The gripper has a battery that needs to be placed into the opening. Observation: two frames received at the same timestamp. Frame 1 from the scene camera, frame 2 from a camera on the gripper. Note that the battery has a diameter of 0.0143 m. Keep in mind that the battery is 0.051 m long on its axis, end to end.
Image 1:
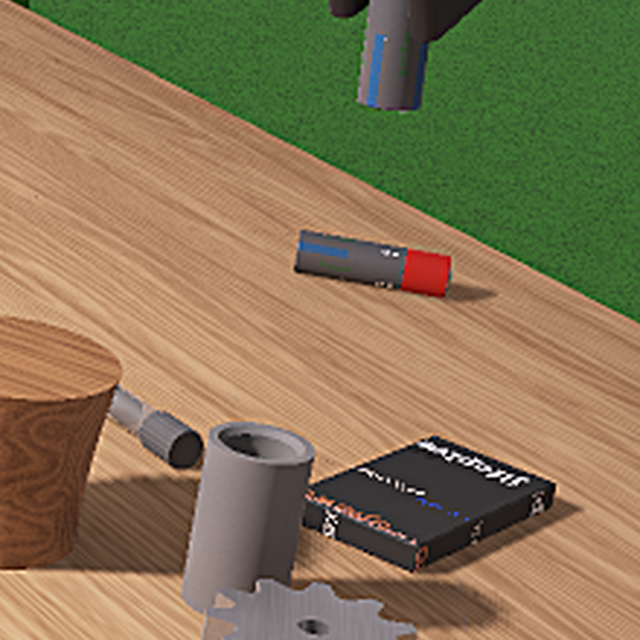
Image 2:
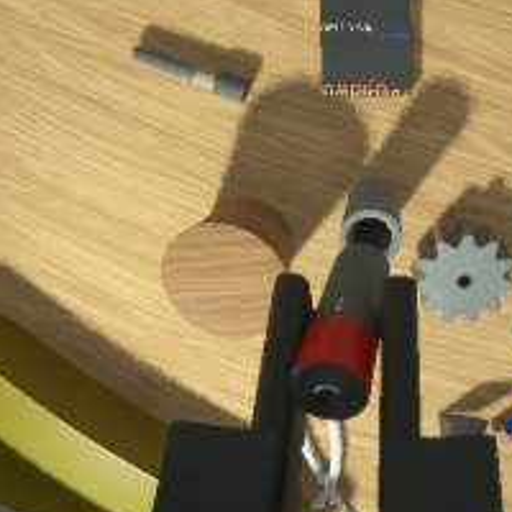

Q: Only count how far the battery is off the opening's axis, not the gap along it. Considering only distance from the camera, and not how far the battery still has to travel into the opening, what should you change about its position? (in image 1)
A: Move it closer to the camera

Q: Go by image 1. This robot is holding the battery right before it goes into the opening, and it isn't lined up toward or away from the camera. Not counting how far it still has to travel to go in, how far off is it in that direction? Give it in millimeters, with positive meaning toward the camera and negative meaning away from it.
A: -21.4 mm

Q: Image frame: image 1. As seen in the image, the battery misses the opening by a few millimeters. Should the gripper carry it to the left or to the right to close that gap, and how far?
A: To the left, 14.1 mm

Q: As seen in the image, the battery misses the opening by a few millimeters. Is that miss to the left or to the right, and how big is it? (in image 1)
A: To the right, 14.1 mm

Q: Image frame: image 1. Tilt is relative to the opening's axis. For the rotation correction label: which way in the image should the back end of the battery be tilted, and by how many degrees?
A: Right, 3°
